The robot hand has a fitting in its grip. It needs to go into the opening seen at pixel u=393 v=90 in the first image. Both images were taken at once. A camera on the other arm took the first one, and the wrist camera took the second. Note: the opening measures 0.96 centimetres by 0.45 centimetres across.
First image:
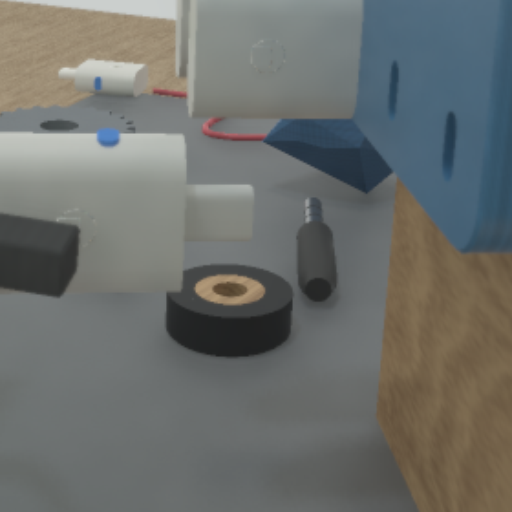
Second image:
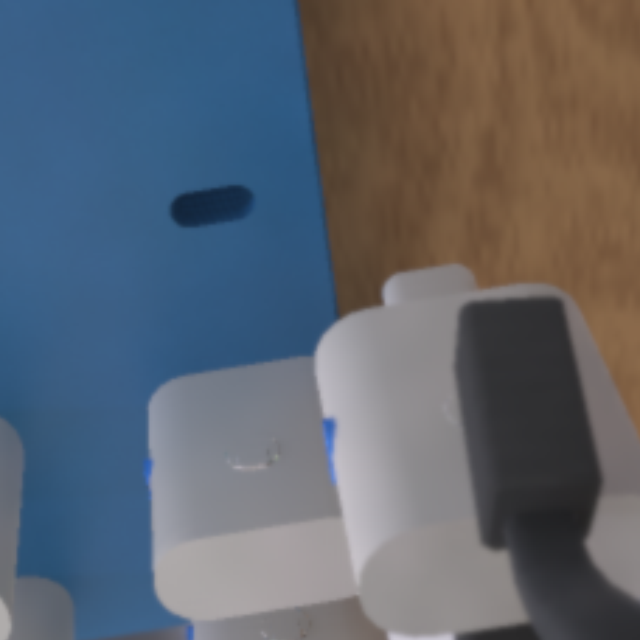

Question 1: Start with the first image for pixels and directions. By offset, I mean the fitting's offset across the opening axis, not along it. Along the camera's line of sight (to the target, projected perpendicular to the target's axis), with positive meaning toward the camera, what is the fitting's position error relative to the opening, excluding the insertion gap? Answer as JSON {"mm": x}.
{"mm": -6.7}
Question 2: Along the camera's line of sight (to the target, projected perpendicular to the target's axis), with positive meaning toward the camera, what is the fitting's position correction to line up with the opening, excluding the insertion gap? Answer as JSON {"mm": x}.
{"mm": 6.7}
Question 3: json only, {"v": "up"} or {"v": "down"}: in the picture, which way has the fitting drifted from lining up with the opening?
{"v": "down"}
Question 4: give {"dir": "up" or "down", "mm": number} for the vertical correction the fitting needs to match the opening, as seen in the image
{"dir": "up", "mm": 19.2}
